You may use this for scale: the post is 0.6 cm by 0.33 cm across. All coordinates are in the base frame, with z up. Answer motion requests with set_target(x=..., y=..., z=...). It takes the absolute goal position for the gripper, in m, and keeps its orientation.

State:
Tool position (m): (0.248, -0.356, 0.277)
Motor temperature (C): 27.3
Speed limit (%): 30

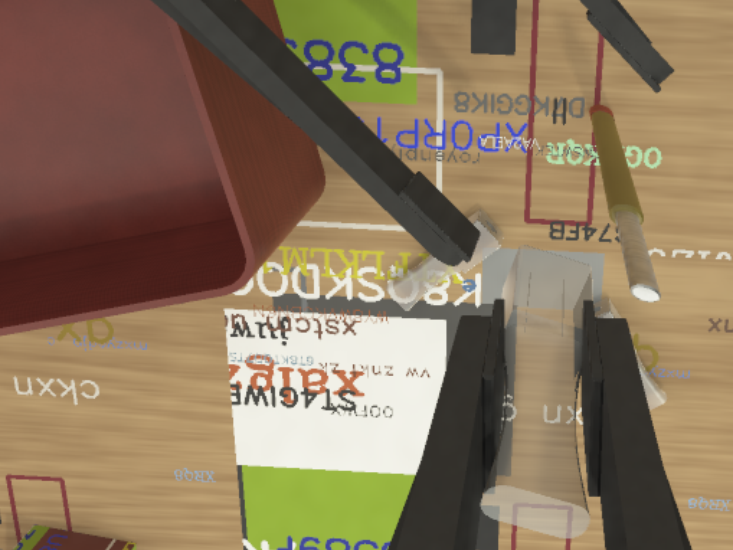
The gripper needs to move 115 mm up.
set_target(x=0.248, y=-0.356, z=0.392)
